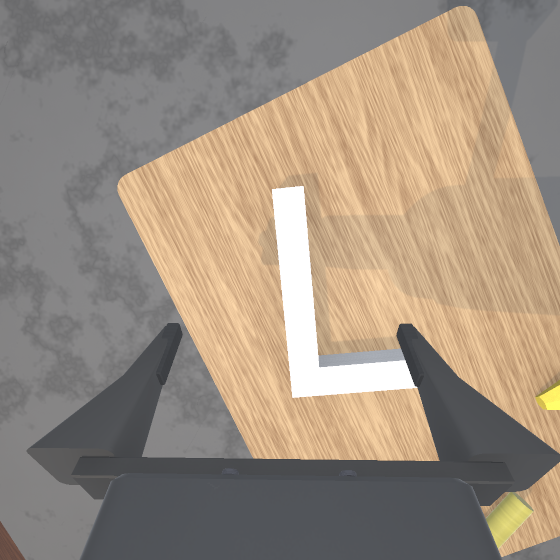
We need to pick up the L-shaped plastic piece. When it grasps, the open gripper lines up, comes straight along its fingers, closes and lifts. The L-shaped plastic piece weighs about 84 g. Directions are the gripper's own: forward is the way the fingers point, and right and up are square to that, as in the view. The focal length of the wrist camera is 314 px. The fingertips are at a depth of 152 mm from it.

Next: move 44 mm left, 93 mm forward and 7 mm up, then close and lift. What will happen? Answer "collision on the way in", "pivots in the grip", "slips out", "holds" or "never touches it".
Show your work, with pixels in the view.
Open fingertips: [152, 226] and [299, 225]
Their height above the table: 4 mm
Way in: a finger hits the L-shaped plastic piece at [307, 246].
Answer: collision on the way in

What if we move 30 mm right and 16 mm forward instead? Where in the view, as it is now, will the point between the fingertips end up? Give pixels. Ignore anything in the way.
[346, 306]

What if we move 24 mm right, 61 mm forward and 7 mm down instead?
[325, 268]

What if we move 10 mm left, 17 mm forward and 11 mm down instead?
[270, 320]

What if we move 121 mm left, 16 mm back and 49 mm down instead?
[66, 413]
